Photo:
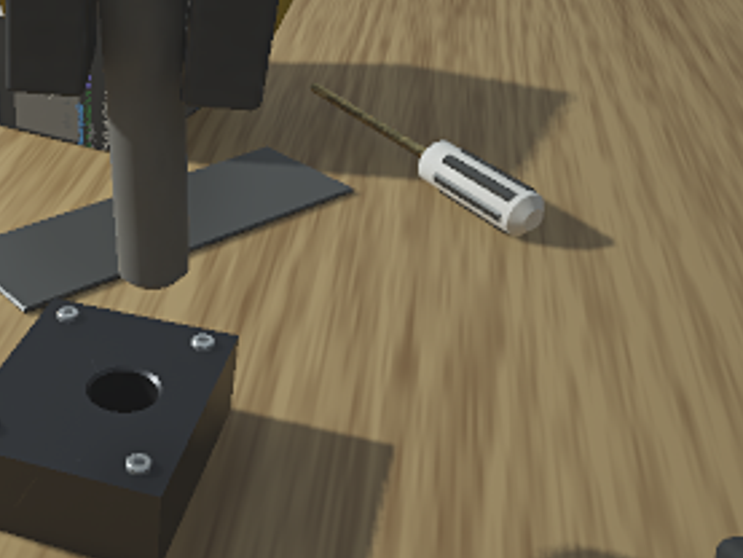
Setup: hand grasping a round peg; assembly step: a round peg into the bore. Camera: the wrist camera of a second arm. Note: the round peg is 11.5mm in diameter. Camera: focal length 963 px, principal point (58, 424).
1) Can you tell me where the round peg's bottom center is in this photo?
(154, 276)
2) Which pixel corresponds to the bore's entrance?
(123, 388)
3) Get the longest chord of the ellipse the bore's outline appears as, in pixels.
69 px
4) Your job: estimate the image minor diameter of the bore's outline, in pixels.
42 px
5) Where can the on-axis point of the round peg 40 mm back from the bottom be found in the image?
(142, 24)
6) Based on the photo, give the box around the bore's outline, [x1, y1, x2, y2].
[89, 368, 158, 410]
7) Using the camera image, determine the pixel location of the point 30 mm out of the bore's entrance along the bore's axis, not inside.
(126, 238)
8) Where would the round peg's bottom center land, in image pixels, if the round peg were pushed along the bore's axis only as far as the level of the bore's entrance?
(149, 385)
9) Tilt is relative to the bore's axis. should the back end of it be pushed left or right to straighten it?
right
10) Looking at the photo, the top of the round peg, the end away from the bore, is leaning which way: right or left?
left
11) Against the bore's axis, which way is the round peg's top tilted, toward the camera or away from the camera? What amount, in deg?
0°
